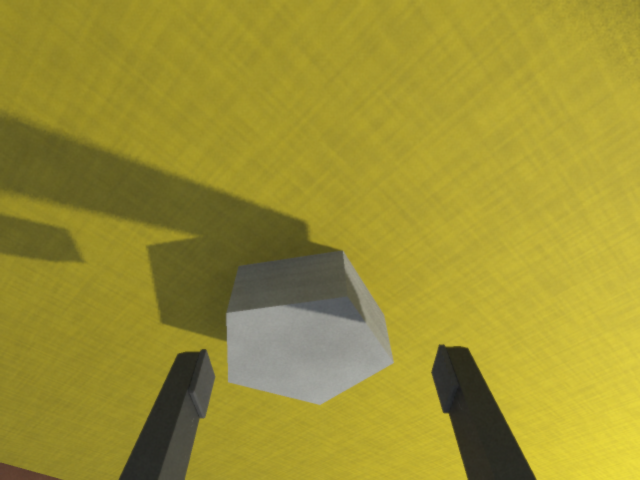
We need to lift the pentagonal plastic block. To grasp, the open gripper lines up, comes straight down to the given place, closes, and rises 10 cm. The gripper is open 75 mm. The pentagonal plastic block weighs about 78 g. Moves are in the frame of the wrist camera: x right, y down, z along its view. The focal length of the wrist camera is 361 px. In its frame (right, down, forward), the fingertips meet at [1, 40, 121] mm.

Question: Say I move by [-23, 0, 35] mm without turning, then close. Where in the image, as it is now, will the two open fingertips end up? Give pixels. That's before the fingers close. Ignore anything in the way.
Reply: [184, 335] and [356, 331]

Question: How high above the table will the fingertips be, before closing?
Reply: 13 mm

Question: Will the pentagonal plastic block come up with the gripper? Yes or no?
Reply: No

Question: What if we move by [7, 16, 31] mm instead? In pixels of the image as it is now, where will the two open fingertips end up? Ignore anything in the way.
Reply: [251, 375] and [429, 372]

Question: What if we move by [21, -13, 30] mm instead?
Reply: [282, 307] and [461, 303]

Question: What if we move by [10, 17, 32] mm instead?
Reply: [257, 376] and [434, 372]

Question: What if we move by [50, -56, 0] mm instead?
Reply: [359, 195] and [582, 190]

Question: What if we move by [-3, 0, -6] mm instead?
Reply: [195, 368] and [429, 364]

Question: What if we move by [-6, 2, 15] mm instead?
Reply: [206, 356] and [405, 351]

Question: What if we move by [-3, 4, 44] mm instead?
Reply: [233, 339] and [396, 336]
